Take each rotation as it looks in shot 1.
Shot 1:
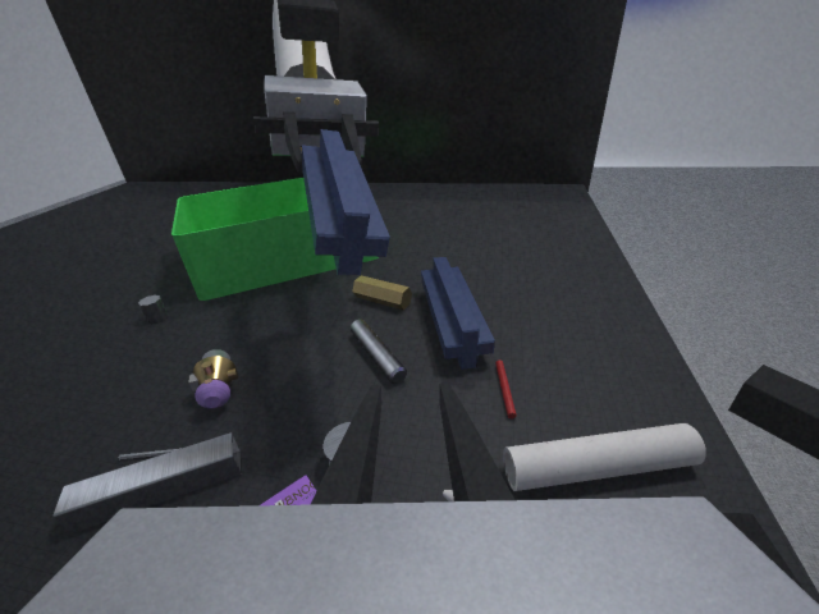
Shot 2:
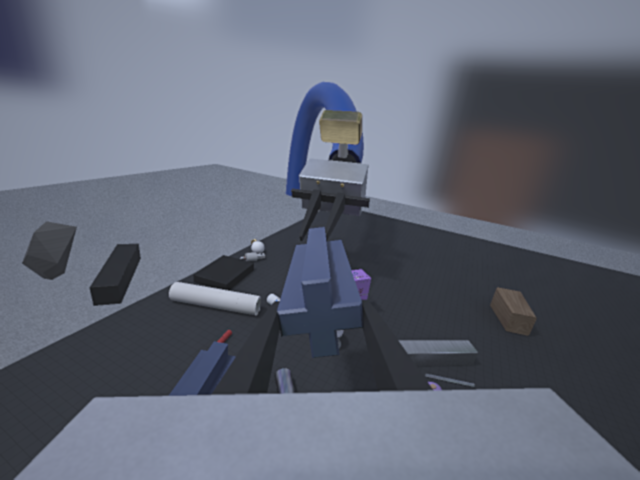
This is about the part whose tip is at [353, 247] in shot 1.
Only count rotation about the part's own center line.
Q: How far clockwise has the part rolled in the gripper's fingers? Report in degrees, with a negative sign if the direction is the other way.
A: 6
